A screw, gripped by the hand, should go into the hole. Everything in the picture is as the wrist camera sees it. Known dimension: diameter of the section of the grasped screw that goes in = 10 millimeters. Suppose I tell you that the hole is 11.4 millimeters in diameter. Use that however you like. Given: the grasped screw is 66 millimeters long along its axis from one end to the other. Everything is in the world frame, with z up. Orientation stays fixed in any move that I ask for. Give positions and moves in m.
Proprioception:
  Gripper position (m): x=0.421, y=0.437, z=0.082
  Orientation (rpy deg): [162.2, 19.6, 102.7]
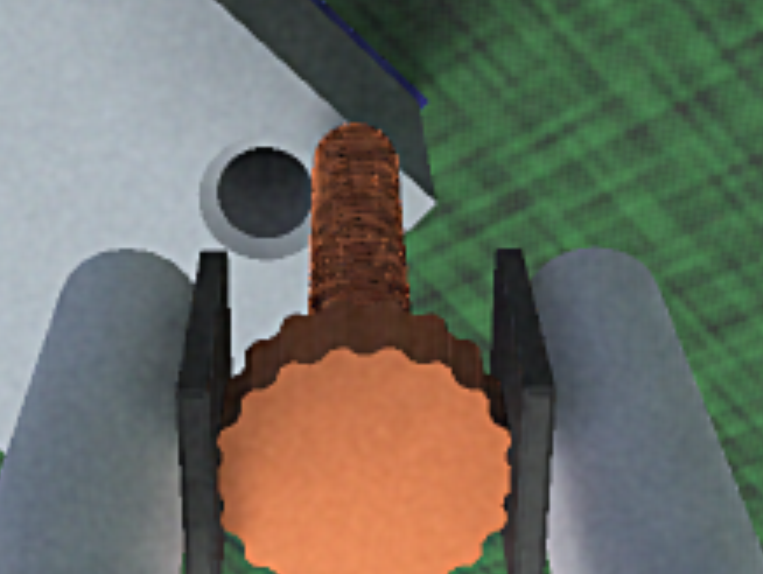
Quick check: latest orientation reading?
[162.2, 19.6, 102.7]
